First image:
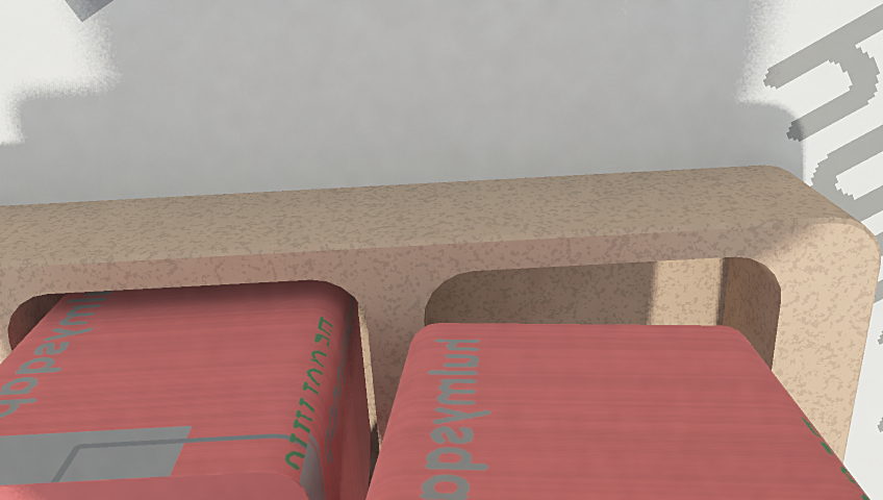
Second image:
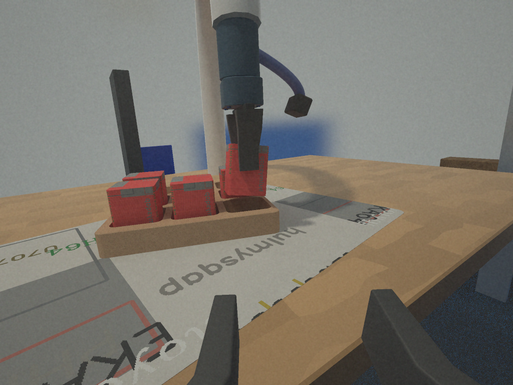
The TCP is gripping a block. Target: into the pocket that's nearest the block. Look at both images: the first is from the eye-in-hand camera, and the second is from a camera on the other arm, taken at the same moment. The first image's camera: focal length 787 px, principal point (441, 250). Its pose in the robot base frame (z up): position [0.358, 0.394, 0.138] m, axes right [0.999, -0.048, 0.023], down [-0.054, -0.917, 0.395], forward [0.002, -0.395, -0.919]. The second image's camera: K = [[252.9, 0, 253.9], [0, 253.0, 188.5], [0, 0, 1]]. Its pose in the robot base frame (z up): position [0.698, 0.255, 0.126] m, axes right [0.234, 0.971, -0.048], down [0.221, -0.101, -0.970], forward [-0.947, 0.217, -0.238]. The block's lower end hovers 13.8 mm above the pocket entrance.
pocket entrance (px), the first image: (598, 417)
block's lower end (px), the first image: (573, 474)
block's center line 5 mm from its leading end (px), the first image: (576, 493)
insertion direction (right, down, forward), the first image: [-0.02, -0.39, 0.92]
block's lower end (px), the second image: (244, 192)
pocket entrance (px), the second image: (245, 204)
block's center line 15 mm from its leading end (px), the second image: (244, 181)
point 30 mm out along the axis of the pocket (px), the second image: (244, 182)
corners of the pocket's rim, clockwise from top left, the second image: (222, 200), (261, 196), (272, 207), (227, 213)
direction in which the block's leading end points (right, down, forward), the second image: [-0.06, 0.99, 0.12]
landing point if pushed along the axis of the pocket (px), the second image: (244, 202)
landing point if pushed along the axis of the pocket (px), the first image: (559, 420)

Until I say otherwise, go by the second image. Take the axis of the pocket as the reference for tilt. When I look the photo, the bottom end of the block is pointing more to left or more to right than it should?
left

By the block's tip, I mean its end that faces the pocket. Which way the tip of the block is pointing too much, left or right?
It points too much to the left.

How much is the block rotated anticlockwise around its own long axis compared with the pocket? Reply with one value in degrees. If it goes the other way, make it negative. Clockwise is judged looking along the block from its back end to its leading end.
-1

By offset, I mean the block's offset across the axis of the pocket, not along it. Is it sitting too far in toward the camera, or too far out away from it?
Too far out away from it

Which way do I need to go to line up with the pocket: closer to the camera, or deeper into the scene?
Closer to the camera.

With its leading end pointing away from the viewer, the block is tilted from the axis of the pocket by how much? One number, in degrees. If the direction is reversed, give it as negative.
-7

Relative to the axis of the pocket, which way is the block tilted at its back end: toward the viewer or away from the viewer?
away
